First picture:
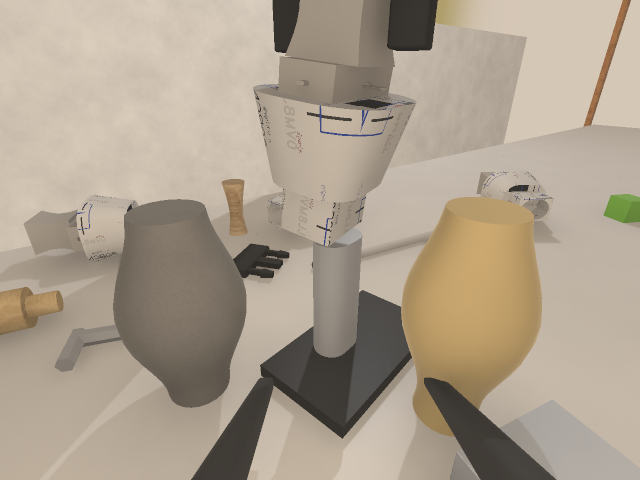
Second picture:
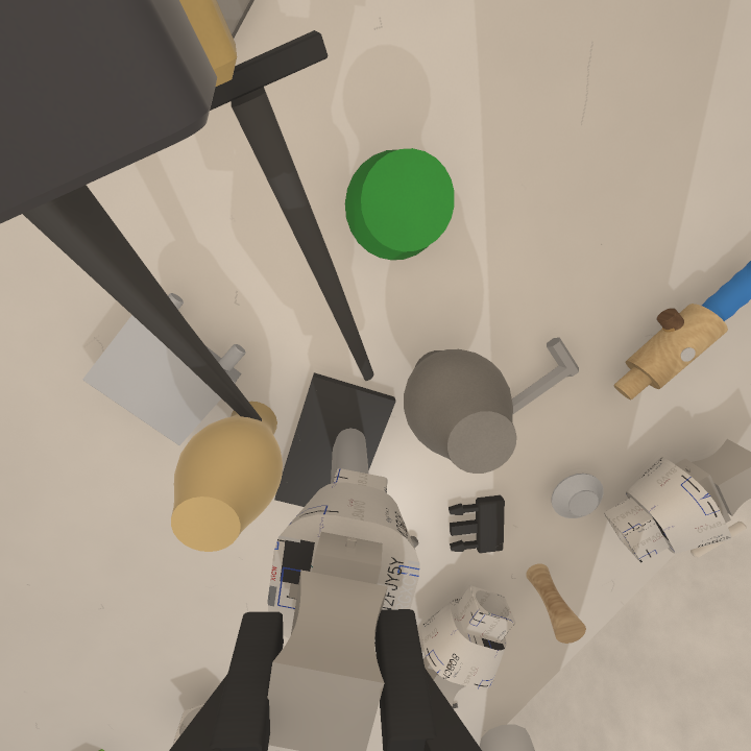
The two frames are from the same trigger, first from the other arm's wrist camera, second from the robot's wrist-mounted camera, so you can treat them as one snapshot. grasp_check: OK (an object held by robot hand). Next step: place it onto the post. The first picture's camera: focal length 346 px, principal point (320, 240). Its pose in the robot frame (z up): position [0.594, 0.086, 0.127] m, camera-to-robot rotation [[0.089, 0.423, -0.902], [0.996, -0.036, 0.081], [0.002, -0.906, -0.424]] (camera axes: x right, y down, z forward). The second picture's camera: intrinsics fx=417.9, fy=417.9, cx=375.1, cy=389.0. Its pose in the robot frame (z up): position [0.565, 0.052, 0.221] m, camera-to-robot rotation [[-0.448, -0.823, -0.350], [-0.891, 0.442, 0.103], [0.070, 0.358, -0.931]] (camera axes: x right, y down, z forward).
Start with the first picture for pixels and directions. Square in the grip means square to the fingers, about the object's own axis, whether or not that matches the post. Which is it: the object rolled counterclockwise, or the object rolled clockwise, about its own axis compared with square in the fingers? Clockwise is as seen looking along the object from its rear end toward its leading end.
clockwise

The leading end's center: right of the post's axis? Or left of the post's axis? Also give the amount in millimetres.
left, 6.2 mm

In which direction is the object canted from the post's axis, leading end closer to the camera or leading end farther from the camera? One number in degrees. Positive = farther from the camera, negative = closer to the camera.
4.8

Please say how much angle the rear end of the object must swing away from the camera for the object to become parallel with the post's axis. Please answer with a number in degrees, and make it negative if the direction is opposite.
4.8

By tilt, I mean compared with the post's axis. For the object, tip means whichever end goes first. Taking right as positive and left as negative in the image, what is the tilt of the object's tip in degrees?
-5.9°

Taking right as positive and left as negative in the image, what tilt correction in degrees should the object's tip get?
5.9°

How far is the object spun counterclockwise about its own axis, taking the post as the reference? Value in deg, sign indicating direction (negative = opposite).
8.8

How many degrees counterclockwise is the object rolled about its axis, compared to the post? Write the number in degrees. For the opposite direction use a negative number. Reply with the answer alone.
8.8

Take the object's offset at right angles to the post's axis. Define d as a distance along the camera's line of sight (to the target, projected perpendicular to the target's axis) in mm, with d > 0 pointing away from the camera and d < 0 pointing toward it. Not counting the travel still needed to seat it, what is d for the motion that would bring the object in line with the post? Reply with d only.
9.2

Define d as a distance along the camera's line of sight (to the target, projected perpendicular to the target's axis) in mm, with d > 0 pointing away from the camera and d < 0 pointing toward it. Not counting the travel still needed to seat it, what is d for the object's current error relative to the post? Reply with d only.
-9.2

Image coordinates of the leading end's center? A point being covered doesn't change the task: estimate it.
(322, 224)

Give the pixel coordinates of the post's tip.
(337, 236)

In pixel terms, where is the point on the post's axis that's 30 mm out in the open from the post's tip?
(339, 167)

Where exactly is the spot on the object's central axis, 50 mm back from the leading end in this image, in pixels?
(339, 87)

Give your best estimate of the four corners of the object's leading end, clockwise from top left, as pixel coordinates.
(279, 227), (319, 205), (362, 220), (327, 247)

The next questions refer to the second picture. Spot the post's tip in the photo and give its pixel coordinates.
(350, 509)

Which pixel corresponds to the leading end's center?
(356, 501)

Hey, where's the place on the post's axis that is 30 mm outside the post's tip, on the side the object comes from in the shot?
(351, 557)

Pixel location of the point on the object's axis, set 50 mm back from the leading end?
(340, 594)

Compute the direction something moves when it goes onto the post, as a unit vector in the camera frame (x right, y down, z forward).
[-0.07, -0.36, 0.93]

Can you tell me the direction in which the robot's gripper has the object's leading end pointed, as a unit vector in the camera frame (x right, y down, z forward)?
[0.06, -0.32, 0.95]

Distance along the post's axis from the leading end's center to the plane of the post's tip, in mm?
9.4 mm

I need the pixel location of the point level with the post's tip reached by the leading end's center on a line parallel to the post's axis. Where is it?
(356, 488)

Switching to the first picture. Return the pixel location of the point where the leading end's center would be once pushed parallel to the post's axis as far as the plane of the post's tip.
(322, 245)

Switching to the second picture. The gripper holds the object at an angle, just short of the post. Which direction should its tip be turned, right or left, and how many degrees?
Left, 7.1 degrees
